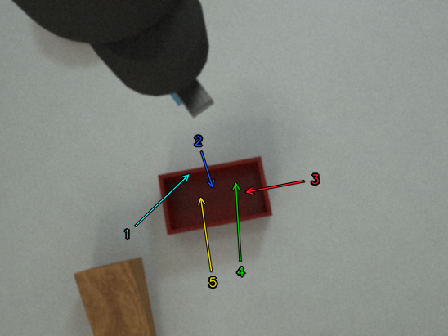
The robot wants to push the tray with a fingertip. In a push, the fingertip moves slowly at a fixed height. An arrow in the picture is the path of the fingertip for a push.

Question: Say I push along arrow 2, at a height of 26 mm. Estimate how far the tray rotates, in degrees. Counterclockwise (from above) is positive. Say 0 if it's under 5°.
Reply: 0
